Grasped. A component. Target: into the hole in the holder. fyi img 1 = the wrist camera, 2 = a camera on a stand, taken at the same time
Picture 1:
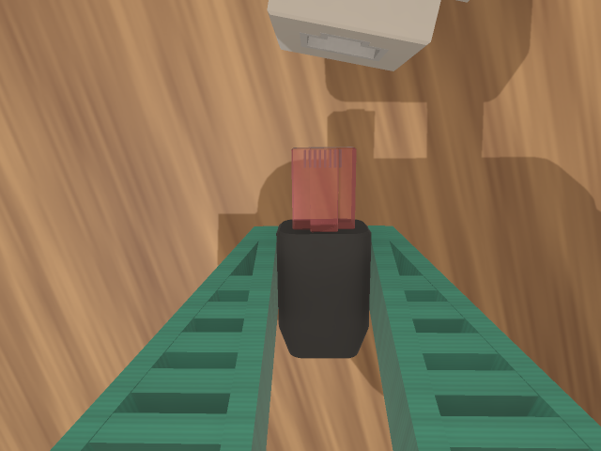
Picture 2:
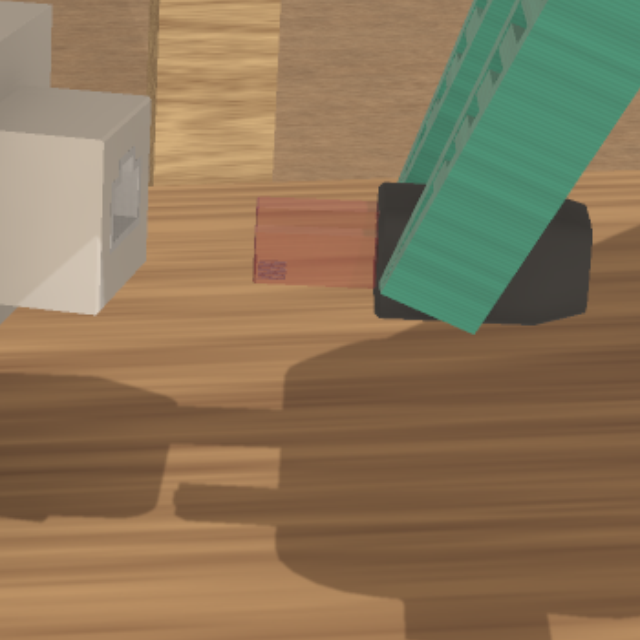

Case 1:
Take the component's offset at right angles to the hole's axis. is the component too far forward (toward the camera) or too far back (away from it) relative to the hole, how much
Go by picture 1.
too far back, 4 mm
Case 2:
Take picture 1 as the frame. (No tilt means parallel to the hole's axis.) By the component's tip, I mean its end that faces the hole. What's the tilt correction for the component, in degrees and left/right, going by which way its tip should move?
11° right
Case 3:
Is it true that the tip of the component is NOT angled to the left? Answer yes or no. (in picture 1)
no
